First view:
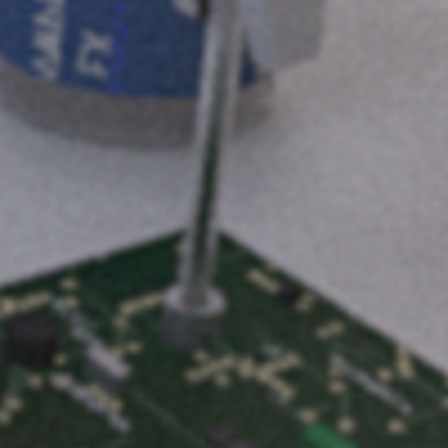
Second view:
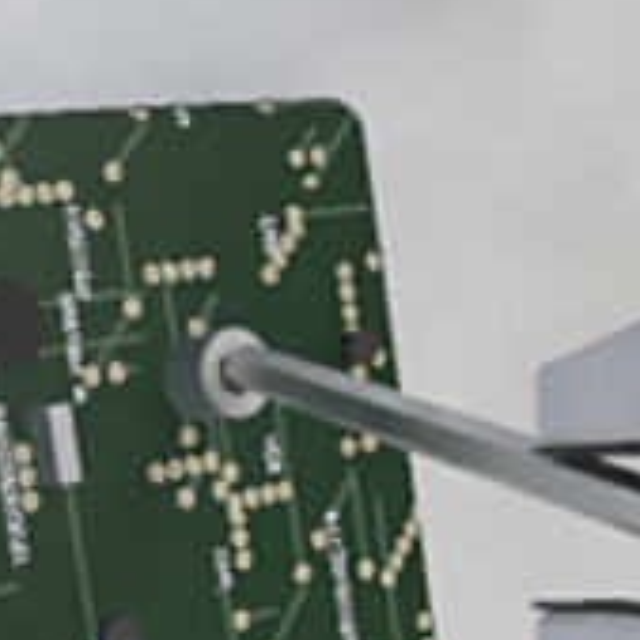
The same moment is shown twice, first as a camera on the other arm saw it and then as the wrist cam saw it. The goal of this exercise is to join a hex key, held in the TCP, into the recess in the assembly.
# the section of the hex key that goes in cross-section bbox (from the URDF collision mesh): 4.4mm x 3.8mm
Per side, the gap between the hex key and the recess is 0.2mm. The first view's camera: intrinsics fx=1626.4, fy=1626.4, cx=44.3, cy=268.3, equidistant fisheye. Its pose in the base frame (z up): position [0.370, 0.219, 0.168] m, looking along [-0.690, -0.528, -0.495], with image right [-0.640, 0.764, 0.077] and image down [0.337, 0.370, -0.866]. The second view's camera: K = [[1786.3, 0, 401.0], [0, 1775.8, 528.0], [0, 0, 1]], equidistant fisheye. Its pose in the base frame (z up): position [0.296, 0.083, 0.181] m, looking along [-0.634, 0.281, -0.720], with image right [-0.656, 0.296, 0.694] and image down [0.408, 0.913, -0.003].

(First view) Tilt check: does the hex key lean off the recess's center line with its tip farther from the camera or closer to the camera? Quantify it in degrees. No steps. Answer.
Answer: Farther, 17 degrees
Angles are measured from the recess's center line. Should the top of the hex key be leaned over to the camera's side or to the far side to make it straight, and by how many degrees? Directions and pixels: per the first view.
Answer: To the far side, 17 degrees.
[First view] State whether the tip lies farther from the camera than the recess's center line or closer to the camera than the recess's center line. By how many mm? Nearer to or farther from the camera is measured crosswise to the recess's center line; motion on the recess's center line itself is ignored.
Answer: Farther, 1 mm
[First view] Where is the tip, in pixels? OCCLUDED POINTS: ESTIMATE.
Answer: [193, 293]
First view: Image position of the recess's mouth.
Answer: [194, 299]
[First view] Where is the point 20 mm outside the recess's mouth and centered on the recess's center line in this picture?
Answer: [211, 177]
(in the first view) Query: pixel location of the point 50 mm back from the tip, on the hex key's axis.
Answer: [226, 24]
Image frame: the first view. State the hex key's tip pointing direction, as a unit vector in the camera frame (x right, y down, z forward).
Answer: [-0.02, 0.68, 0.73]
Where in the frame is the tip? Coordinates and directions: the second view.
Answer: [242, 365]
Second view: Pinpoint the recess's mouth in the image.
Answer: [237, 372]
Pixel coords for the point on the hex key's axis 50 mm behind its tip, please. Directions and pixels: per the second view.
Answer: [563, 477]
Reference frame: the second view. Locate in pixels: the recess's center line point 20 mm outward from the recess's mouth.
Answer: [381, 356]
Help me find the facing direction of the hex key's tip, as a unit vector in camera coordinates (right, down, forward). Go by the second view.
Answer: [-0.54, -0.24, 0.81]
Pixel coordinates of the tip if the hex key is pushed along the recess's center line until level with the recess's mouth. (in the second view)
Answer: [238, 365]
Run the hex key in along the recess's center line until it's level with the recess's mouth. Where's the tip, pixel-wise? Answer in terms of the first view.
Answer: [192, 296]
